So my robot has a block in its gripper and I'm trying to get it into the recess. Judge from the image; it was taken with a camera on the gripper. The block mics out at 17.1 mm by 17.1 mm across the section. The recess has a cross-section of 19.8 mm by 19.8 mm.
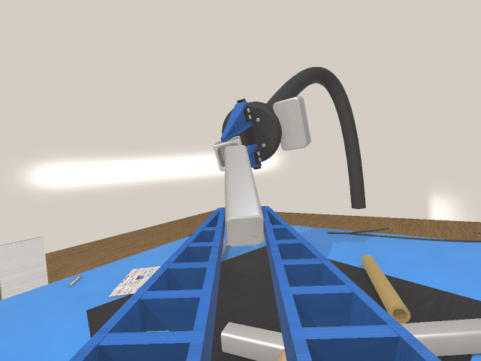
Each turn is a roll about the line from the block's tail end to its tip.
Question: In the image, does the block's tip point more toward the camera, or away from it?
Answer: away
